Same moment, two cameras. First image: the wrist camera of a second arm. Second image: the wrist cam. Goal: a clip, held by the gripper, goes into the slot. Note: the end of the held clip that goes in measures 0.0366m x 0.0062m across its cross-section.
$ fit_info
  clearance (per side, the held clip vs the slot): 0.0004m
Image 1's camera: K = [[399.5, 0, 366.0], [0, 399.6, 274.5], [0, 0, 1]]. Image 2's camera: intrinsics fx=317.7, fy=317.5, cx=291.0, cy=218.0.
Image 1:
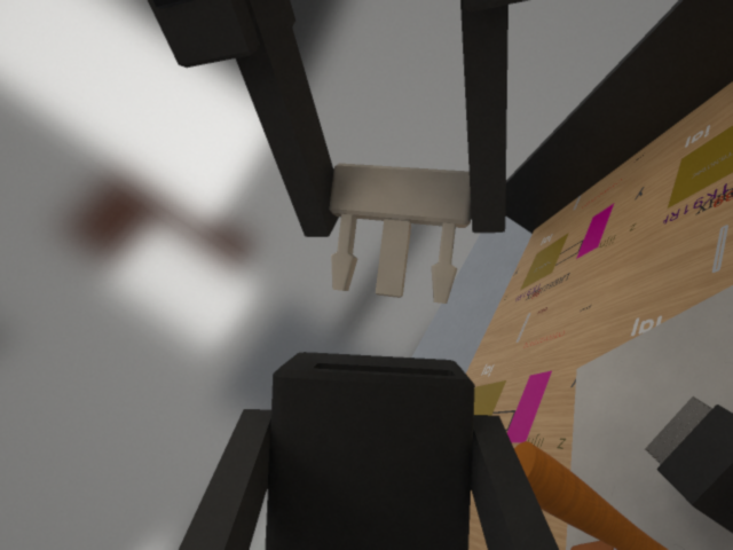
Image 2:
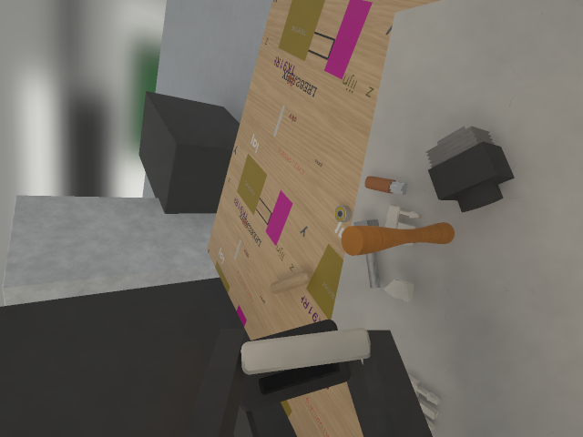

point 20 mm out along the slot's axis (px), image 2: (300, 377)
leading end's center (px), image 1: (389, 296)
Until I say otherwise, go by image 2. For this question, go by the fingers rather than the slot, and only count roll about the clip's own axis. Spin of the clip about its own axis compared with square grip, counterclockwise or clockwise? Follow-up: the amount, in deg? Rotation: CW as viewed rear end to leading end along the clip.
counterclockwise, 8 deg
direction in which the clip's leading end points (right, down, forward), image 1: [-0.12, 0.99, -0.01]
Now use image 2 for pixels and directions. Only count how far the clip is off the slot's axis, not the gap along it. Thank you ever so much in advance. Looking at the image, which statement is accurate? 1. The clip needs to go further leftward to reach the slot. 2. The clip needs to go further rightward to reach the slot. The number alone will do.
2
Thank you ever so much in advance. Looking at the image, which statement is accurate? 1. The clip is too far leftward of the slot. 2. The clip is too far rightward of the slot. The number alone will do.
1
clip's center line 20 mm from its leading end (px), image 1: (397, 227)
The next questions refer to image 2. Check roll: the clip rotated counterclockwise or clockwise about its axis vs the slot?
clockwise
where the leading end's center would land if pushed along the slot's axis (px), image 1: (386, 363)
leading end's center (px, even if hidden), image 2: (297, 355)
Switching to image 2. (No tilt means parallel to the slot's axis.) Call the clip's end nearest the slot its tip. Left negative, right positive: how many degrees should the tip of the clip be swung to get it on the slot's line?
4°
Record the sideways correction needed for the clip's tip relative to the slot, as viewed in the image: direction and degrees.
Right, 4°
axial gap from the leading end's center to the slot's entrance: 19 mm
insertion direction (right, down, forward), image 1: [-0.04, 1.00, -0.01]
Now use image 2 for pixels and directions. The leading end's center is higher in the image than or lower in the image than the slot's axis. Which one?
higher
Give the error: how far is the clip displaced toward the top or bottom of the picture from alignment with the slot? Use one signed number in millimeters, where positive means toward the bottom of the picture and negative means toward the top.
-8 mm
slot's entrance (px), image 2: (299, 375)
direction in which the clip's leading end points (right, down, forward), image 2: [-0.07, 0.43, 0.90]
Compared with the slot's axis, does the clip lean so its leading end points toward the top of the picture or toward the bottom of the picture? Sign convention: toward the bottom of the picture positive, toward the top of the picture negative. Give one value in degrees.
+1
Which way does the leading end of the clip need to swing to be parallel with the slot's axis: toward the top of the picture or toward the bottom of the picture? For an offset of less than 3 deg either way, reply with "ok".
ok
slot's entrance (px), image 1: (383, 369)
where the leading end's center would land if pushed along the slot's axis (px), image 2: (296, 356)
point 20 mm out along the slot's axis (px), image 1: (386, 295)
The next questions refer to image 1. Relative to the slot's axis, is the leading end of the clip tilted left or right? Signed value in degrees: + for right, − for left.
-4
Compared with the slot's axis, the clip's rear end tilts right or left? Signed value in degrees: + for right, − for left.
+4
